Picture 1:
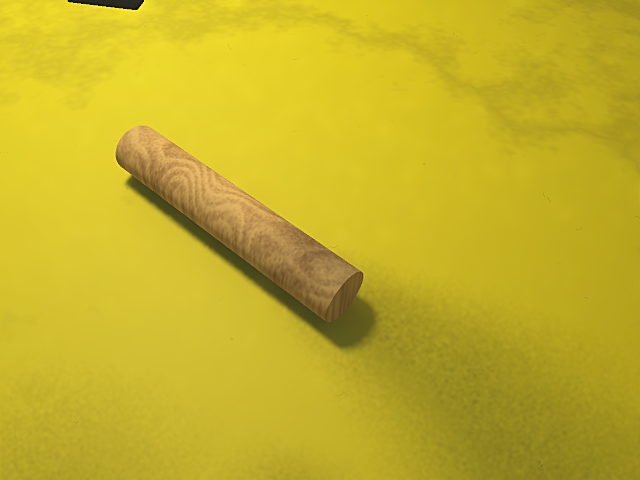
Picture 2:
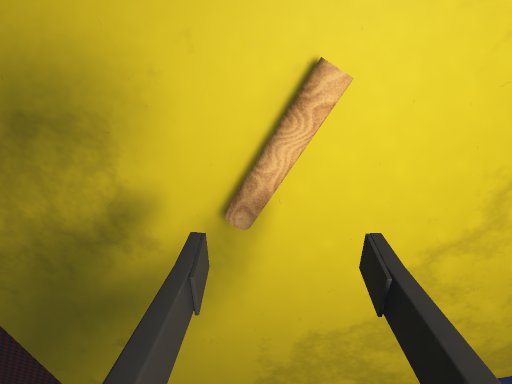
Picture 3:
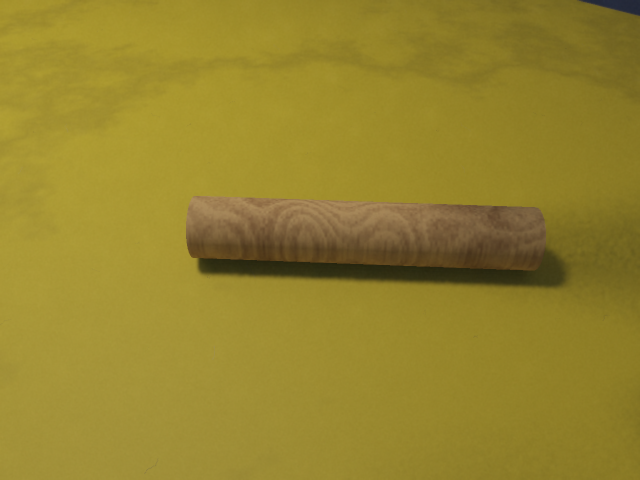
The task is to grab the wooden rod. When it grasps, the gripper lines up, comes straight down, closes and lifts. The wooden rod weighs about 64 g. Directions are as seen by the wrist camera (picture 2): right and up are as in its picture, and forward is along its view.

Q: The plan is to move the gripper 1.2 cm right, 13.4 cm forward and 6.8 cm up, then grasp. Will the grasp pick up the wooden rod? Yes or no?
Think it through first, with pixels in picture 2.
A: Open fingertips: (243, 145) and (324, 145)
Their height above the table: 0.4 cm
Way in: clear.
The fingers overlap it by 2.5 cm from their tips.
Width at the pads: 4.4 cm
Once gripped, the pads press on it about 5° from head-on.
Weight: about 64 g
Center of mass: (281, 152), 0.2 cm horizontally from the middle of where it's gripped
The pads can hold that.
Answer: Yes
